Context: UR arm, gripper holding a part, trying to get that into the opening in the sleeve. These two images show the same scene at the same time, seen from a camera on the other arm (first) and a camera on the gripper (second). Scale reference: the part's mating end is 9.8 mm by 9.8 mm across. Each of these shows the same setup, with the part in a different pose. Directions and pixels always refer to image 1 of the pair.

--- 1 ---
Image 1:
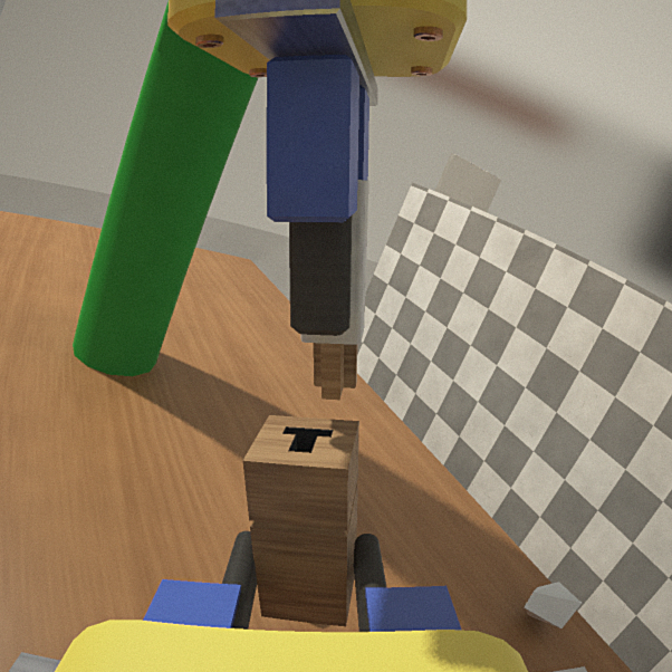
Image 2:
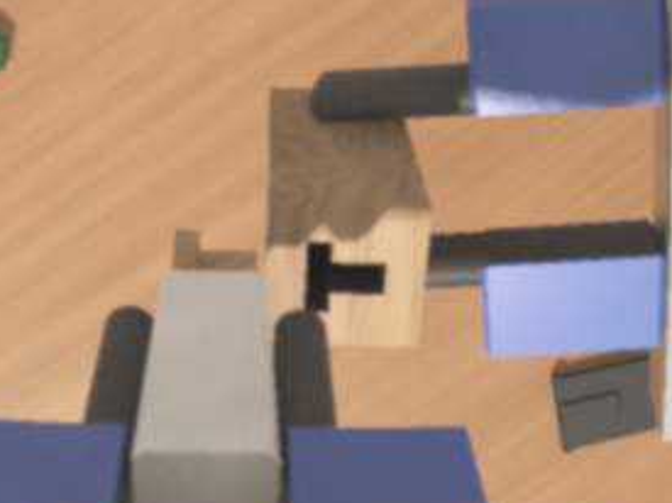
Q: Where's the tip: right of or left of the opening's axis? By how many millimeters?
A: Right, 6.4 mm
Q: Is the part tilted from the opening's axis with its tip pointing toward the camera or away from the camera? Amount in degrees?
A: Away, 1.3°
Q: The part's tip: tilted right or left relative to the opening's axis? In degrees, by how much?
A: Right, 0.2°
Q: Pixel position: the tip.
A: [333, 390]
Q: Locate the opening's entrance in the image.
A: [304, 439]
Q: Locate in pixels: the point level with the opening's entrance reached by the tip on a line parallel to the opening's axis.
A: [333, 407]
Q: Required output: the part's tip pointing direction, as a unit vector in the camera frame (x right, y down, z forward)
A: [-0.01, 0.91, 0.41]
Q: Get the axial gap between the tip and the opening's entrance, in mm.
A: 4.2 mm

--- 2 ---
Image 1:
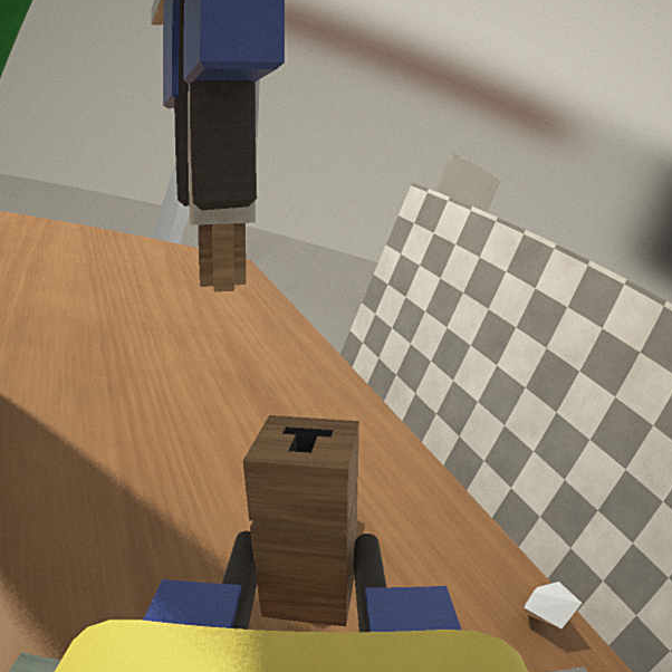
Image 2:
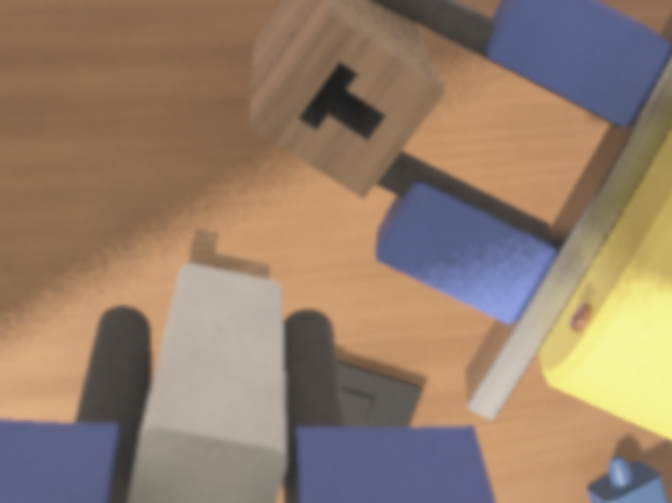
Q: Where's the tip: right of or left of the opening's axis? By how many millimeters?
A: Left, 15.0 mm
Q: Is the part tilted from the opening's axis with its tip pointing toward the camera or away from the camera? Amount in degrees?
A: Toward, 1.4°
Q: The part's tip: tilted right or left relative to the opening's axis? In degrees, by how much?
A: Left, 1.2°
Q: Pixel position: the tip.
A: [223, 287]
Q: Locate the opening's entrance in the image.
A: [304, 439]
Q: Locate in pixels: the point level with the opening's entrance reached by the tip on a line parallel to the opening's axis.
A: [232, 417]
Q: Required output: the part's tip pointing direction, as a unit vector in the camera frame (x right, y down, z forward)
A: [-0.03, 0.93, 0.36]
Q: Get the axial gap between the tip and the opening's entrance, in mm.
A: 29.5 mm

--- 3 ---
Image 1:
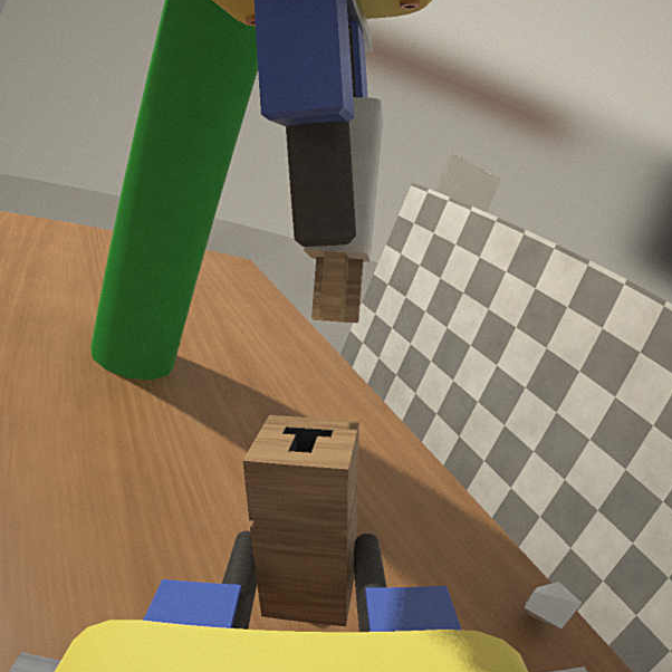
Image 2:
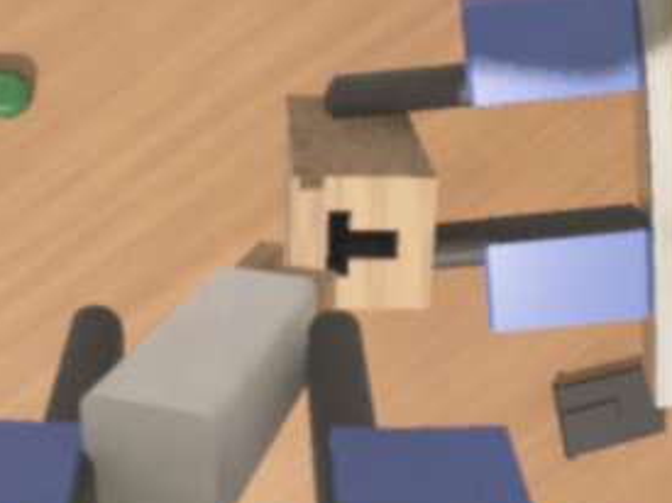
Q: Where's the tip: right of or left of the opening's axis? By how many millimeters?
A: Right, 6.0 mm
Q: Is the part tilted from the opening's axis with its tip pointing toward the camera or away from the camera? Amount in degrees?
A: Toward, 17.4°
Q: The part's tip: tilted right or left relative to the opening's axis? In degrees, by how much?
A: Left, 4.9°
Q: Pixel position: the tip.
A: [332, 320]
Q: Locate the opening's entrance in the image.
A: [304, 439]
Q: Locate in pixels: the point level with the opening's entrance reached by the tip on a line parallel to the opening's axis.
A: [333, 419]
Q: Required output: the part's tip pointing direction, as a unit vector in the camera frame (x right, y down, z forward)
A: [-0.08, 0.99, 0.09]
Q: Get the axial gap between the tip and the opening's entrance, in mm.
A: 22.4 mm
